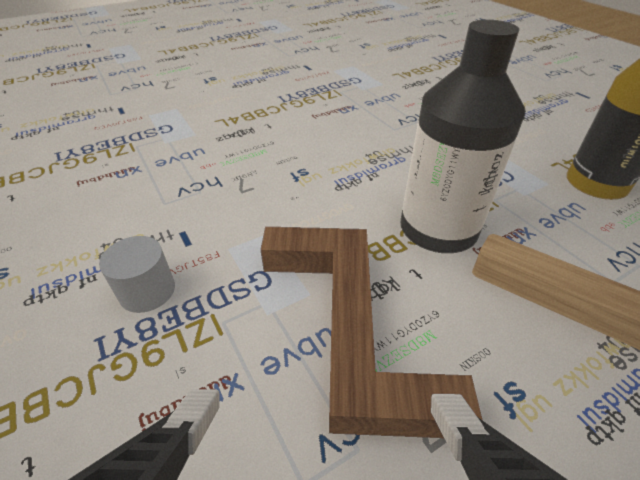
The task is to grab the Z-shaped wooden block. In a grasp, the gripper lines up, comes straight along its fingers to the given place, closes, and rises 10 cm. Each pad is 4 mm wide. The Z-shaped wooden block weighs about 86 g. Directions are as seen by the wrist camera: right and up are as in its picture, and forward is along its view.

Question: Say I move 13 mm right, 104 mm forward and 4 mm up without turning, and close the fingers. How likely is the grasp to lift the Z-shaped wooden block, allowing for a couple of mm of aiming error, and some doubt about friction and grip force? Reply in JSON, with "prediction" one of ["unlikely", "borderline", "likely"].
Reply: {"prediction": "borderline"}

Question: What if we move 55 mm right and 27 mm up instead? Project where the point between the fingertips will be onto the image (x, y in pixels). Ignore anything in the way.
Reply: (483, 321)

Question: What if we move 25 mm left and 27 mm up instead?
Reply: (253, 322)

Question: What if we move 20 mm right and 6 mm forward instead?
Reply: (379, 394)
